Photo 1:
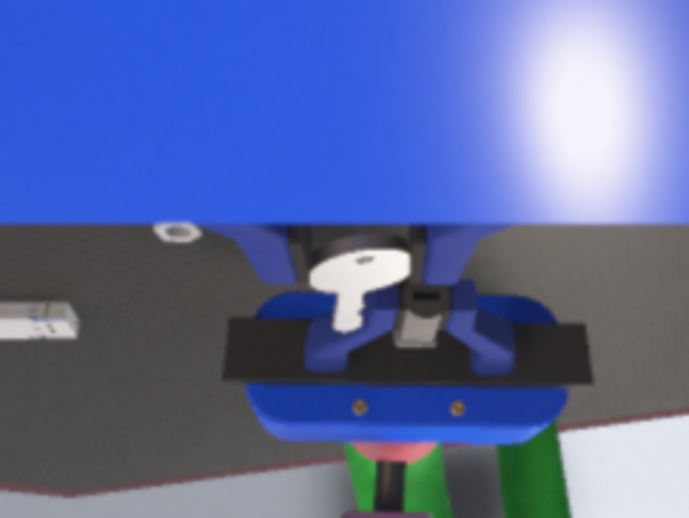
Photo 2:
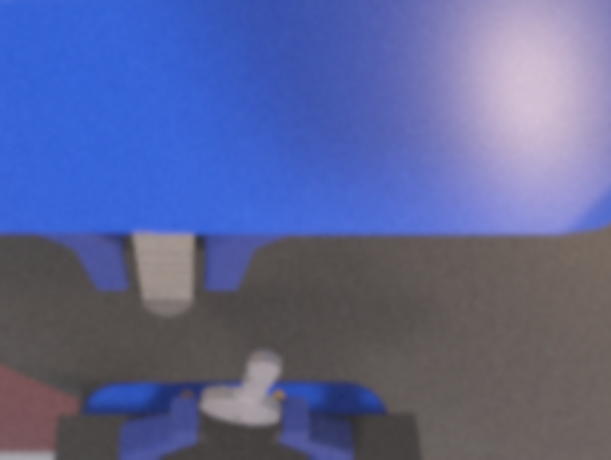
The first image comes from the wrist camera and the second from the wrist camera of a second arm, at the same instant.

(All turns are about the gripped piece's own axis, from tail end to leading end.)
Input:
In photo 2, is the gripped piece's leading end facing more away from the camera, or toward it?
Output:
Toward
